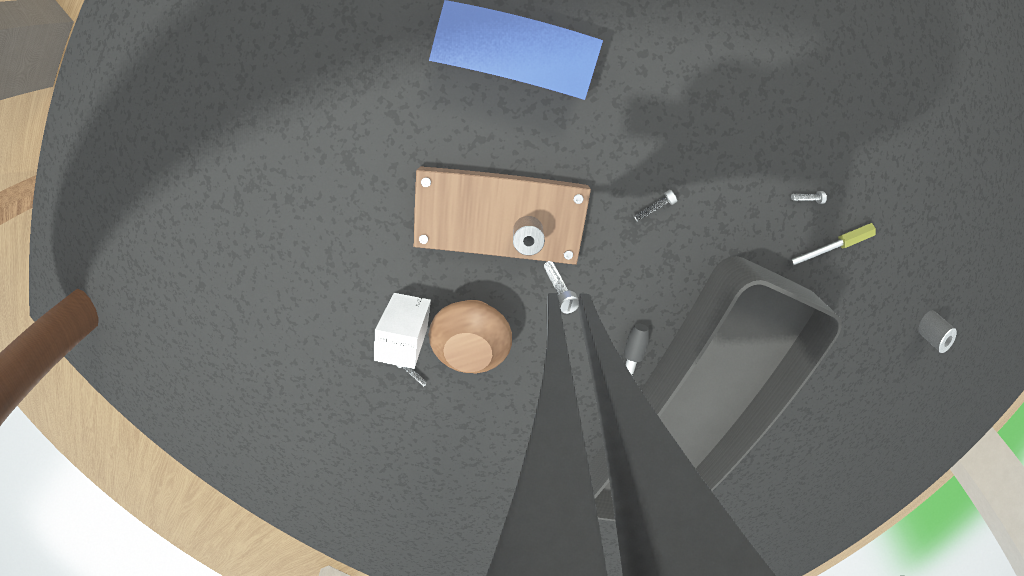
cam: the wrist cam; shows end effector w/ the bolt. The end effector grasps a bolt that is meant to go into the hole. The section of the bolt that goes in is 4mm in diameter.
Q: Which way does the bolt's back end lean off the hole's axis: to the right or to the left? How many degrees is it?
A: Right, 12.9°

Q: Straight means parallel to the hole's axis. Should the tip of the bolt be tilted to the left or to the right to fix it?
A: The tip should be tilted to the right.

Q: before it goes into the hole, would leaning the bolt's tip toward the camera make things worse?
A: yes

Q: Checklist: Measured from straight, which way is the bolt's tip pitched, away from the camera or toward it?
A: The tip is pitched 13.2° toward the camera.

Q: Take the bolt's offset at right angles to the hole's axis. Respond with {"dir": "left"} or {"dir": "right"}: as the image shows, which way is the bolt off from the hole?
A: {"dir": "right"}

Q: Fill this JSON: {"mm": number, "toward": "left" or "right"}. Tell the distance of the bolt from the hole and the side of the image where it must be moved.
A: {"mm": 7, "toward": "left"}

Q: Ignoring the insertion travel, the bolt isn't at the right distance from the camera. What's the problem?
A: It's too close to the camera.

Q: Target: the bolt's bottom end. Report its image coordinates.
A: (548, 265)

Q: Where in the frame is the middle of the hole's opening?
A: (528, 241)

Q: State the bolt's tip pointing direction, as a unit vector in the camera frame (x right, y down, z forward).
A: [-0.24, -0.61, 0.75]

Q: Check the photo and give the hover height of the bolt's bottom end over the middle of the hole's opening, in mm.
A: 38 mm

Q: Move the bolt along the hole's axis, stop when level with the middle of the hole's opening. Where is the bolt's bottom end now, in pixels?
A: (543, 231)
